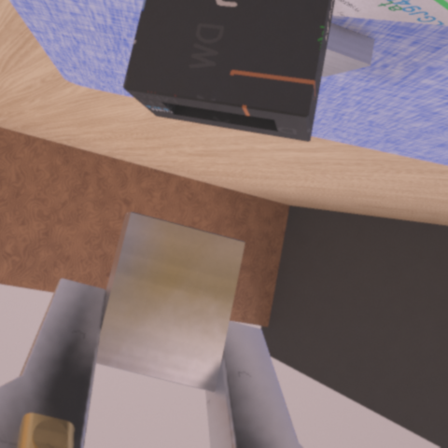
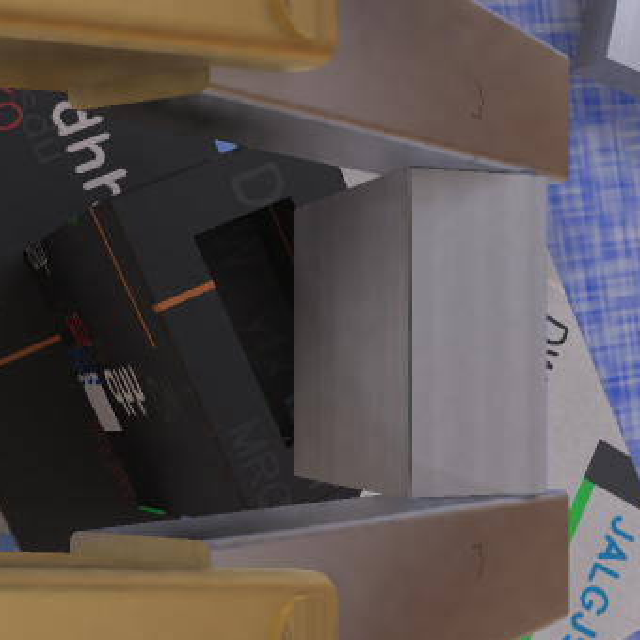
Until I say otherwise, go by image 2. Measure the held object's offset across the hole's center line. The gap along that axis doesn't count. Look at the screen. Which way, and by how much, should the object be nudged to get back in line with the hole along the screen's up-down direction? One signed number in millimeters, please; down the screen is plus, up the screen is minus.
-3 mm
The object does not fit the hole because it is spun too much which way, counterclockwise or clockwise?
clockwise
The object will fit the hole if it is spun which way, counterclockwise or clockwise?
counterclockwise
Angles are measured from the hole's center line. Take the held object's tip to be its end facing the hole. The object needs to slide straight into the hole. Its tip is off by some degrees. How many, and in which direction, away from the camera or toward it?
3.3 degrees, away from the camera.
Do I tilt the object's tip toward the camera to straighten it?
Yes.
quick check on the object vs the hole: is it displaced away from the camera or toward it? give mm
toward the camera, 3 mm
